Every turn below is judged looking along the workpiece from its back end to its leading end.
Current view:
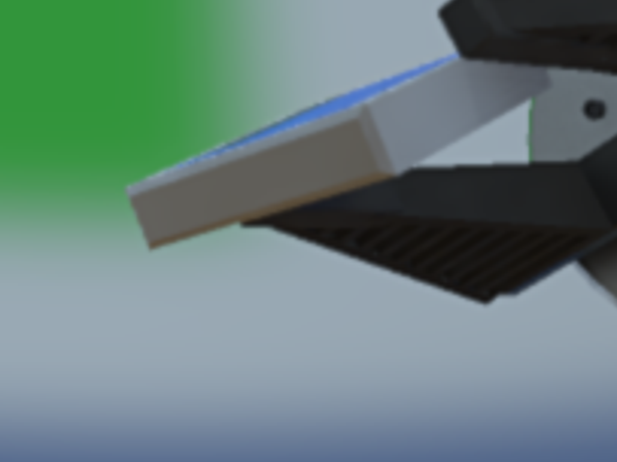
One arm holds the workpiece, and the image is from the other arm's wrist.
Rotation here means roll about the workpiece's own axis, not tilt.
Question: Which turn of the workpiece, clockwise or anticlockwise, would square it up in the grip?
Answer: Clockwise
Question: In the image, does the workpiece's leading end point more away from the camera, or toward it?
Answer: Toward
